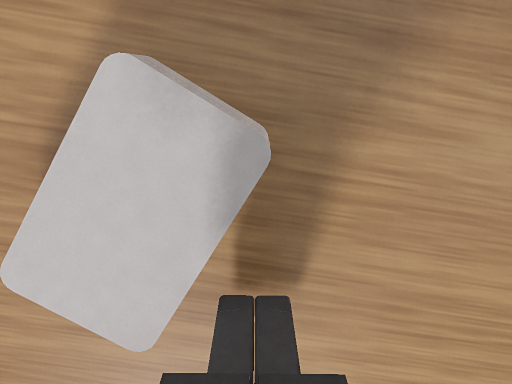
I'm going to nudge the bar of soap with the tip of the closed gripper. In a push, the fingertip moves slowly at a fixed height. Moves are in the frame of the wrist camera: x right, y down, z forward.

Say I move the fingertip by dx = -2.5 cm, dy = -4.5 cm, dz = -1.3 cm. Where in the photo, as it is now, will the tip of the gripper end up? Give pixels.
(180, 197)

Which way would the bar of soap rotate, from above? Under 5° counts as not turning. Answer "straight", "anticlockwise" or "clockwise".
anticlockwise

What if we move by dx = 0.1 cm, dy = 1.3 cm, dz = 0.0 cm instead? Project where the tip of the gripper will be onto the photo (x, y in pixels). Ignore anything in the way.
(258, 355)
